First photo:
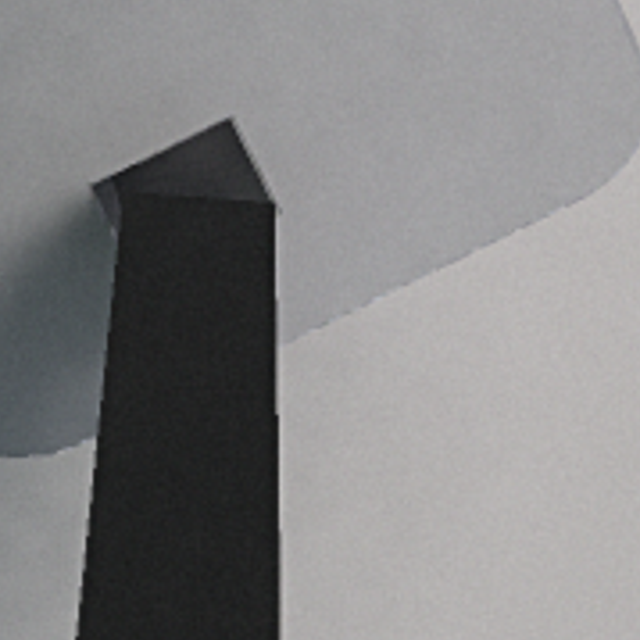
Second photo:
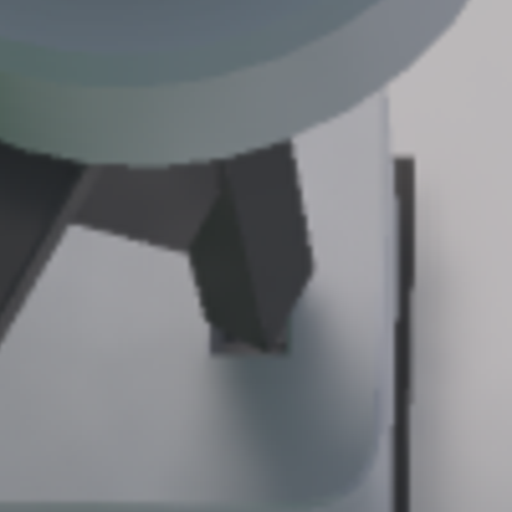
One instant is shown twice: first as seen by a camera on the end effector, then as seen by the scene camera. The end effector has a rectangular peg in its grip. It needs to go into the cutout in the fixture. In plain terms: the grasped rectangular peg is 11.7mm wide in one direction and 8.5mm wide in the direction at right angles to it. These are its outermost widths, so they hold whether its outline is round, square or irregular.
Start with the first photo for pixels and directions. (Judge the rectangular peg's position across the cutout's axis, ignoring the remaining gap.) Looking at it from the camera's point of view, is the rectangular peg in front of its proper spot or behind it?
behind
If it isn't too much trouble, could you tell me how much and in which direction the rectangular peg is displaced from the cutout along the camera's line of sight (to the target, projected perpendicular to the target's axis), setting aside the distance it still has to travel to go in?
2 mm away from the camera
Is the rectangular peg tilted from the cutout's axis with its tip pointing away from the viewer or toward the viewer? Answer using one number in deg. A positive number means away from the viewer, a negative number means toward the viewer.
-2
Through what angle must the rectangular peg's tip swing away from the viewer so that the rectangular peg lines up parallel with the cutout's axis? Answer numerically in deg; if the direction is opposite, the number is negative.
+2
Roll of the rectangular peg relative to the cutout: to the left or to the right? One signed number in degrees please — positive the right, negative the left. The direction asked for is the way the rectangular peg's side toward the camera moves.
+28
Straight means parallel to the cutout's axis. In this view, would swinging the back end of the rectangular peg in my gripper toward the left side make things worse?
Yes
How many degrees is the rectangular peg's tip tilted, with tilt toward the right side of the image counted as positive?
12°
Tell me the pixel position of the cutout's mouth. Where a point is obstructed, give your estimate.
(185, 200)
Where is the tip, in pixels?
(196, 238)
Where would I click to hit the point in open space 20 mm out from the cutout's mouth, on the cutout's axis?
(229, 330)
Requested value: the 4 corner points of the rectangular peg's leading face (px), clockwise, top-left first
(134, 195), (263, 205), (257, 281), (130, 271)
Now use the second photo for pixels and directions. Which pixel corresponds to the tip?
(260, 297)
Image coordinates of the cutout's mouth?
(248, 308)
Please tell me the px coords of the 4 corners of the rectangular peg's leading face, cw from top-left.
(255, 249), (306, 274), (265, 346), (214, 321)
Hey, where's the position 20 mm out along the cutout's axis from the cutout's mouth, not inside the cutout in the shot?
(237, 224)
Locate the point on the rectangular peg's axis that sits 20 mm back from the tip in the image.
(249, 246)
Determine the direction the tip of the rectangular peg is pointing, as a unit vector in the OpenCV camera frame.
[0.03, 0.24, 0.97]
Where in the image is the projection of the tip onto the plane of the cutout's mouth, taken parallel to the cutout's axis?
(262, 311)
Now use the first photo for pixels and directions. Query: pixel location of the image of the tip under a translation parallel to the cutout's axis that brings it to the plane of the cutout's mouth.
(189, 218)
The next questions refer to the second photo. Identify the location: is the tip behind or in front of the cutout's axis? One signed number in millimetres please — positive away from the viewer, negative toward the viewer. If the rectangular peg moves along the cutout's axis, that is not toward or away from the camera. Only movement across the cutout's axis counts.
-1
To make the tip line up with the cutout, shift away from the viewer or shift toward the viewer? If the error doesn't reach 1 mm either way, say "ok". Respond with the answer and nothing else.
ok
